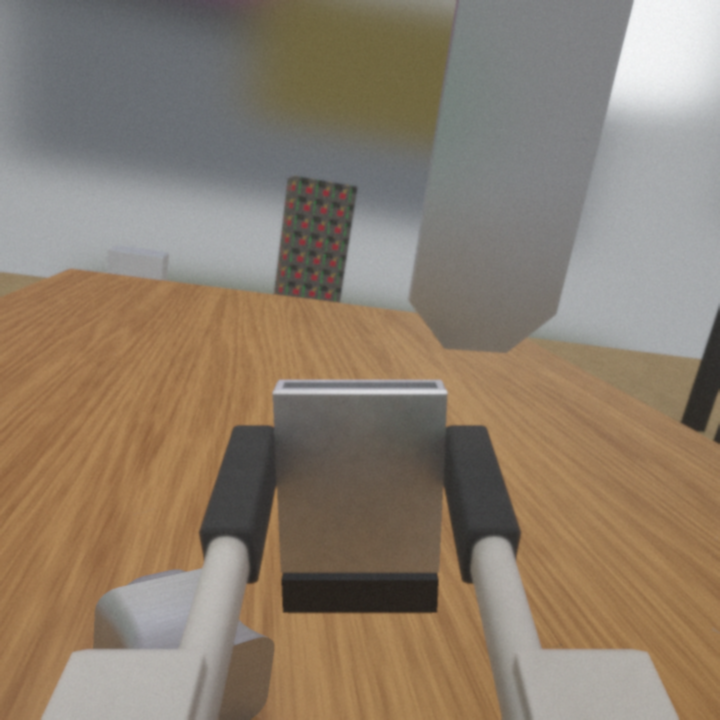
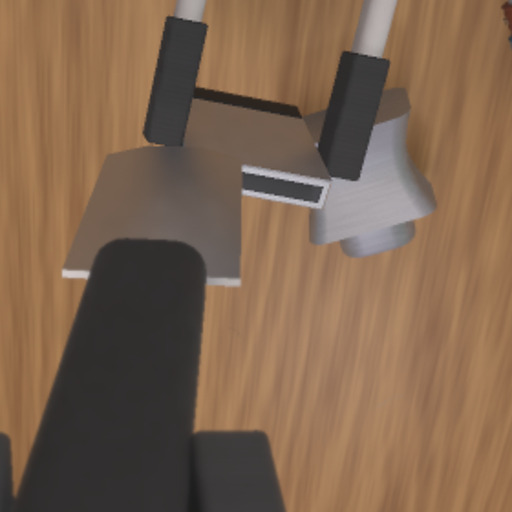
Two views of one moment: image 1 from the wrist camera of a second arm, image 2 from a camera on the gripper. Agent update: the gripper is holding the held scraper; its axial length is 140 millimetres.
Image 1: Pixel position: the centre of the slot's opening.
(359, 385)
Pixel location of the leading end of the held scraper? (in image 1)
(475, 350)
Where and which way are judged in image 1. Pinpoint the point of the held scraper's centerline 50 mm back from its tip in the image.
(539, 39)
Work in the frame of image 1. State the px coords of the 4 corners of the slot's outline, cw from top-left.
(284, 381), (435, 381), (438, 388), (281, 388)
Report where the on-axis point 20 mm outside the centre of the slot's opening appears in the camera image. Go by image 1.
(359, 284)
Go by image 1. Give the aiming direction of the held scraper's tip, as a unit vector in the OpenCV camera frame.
[-0.13, 0.94, 0.32]
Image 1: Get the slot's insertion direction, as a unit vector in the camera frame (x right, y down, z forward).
[0.00, 0.96, 0.28]
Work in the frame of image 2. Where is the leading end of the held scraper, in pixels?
(176, 148)
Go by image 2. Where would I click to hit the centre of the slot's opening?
(255, 183)
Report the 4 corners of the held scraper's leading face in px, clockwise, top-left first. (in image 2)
(148, 145), (205, 147), (204, 150), (148, 148)
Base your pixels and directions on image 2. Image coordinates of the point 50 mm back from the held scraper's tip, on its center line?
(158, 238)
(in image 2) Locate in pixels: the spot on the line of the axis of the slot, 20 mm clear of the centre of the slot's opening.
(267, 221)
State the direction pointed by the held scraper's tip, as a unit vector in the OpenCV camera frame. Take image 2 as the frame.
[0.13, -0.46, 0.88]
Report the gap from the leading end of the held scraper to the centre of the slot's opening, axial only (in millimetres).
9.3 mm
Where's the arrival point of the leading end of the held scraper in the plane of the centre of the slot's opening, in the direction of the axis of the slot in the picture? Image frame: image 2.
(174, 132)
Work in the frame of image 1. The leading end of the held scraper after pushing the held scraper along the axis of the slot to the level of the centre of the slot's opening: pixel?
(472, 399)
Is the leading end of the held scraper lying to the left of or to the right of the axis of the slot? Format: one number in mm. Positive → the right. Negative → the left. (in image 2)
-14.8
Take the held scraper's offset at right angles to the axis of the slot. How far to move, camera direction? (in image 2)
16.6 mm away from the camera.
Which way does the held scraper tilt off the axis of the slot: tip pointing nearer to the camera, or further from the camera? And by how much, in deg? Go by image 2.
further, 5°
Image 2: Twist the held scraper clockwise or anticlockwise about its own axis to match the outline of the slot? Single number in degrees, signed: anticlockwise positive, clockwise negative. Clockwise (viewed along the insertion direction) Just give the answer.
-11
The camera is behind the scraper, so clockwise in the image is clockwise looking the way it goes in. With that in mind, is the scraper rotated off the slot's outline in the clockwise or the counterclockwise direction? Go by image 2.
It's rotated off in the counterclockwise direction.
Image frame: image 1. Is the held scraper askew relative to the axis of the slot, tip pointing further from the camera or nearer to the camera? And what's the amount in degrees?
further, 2°
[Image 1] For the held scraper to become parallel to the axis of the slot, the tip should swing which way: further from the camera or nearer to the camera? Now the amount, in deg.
nearer, 2°
